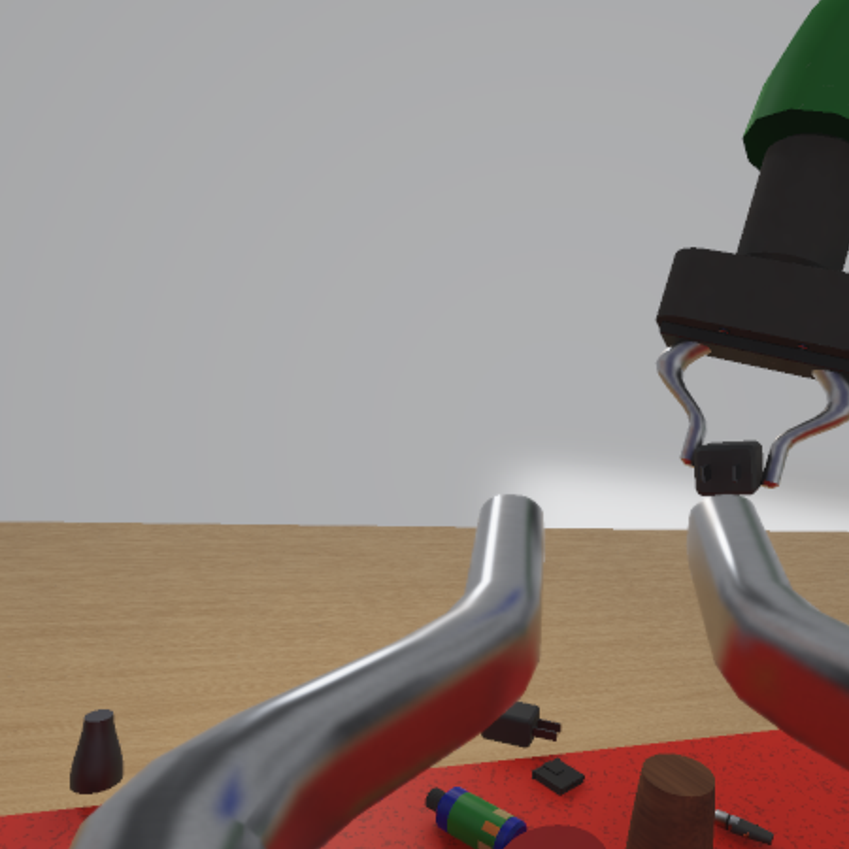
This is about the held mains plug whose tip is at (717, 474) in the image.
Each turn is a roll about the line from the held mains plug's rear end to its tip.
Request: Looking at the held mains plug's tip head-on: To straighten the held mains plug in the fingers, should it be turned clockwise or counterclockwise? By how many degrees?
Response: clockwise, 17°
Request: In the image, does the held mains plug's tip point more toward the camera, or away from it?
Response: toward
